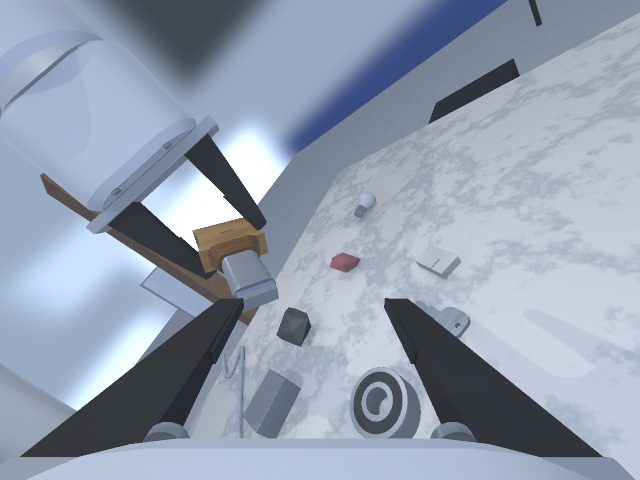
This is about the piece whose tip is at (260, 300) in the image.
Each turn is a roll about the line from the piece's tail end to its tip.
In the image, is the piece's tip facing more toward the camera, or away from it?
toward
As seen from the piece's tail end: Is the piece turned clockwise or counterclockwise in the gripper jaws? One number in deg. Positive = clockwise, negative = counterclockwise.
-31
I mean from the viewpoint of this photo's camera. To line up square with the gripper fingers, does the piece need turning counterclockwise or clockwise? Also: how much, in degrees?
counterclockwise, 31°
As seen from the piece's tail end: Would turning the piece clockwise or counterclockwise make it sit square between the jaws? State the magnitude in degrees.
clockwise, 31°
